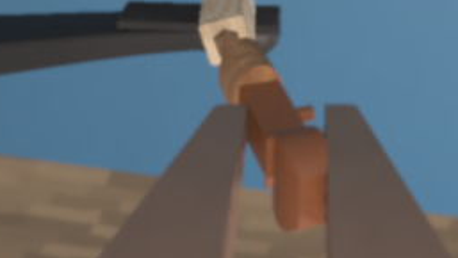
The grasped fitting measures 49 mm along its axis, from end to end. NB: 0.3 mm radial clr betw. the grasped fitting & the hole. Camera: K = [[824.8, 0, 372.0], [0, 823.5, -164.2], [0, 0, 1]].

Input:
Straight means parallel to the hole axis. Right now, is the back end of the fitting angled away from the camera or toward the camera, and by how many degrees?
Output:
Toward the camera, 9 degrees
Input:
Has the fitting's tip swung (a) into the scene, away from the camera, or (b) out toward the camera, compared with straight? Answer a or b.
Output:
a
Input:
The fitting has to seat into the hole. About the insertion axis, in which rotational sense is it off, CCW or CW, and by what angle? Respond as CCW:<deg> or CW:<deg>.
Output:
CW:17
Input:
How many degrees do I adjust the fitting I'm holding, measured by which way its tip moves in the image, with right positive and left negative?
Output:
15°
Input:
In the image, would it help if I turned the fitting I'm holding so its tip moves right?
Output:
Yes
